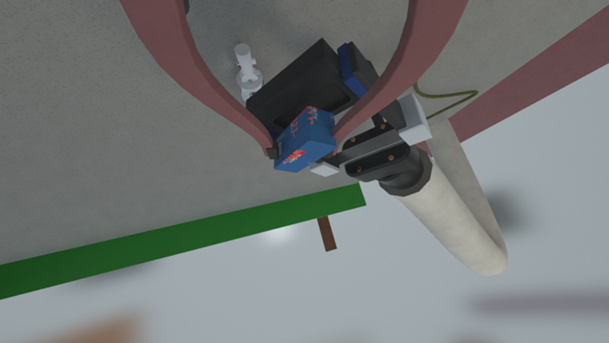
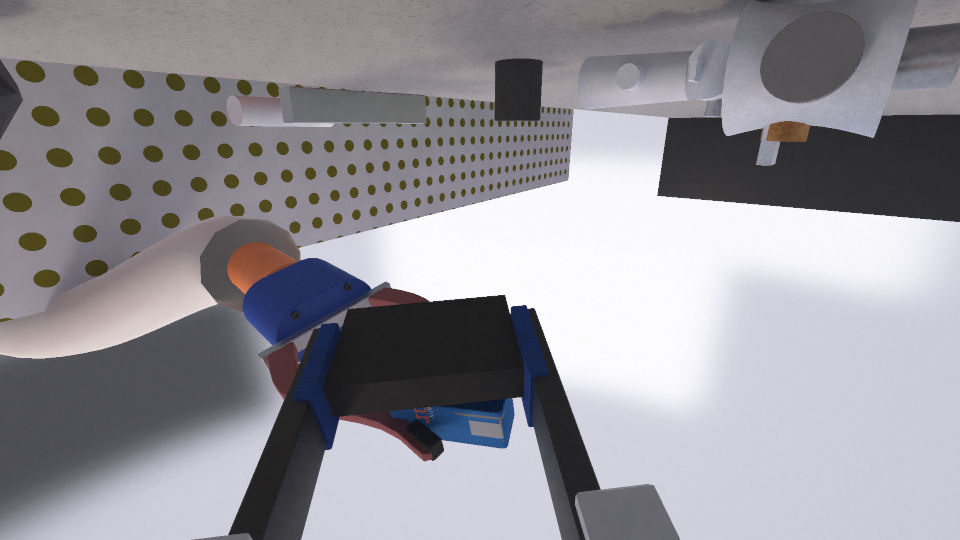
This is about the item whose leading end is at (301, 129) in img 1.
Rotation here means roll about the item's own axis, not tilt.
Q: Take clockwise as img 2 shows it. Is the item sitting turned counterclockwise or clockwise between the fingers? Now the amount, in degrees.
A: 29.1° counterclockwise
